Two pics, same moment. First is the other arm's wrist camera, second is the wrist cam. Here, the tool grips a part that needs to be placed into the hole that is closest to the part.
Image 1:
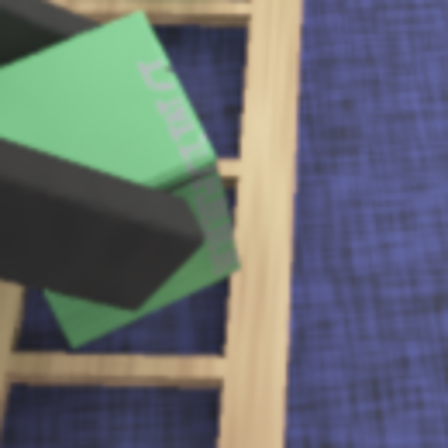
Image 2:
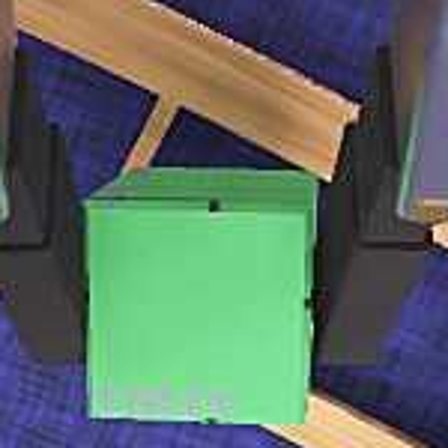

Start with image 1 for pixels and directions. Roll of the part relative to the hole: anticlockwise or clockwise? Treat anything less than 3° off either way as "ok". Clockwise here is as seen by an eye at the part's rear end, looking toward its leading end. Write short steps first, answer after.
Across its leading end, its midline runs from (49, 271) to (202, 202)
Matched to the hole, that would run from (45, 236) to (208, 236)
So it's rolled about 27° anticlockwise
=> anticlockwise

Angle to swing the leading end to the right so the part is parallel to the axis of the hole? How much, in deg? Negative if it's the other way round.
-4

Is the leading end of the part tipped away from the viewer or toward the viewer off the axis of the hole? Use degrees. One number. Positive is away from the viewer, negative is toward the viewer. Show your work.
If it were straight, the part would be seen about 33° from end-on
It's seen about 28° from end-on
Its rear end leans 33 - 28 = 5° toward the viewer, so its leading end points away from the viewer
=> 5
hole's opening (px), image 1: (130, 260)
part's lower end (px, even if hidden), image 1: (127, 236)
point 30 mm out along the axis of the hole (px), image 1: (112, 168)
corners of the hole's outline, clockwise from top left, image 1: (44, 172), (239, 176), (225, 357), (9, 352)
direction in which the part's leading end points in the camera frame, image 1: [0.06, 0.61, 0.79]
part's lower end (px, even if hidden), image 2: (224, 257)
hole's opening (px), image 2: (226, 243)
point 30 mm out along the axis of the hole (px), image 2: (219, 295)
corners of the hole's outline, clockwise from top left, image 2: (179, 105), (369, 203), (268, 373), (88, 285)
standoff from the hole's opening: 8.2 mm
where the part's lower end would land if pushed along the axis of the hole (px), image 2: (226, 244)
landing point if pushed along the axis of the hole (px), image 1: (131, 259)

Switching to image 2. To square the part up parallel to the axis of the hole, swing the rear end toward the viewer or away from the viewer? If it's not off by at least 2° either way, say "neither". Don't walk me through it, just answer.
away

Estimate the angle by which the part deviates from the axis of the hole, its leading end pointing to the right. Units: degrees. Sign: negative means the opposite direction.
4

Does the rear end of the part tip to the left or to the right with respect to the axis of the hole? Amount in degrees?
4° left
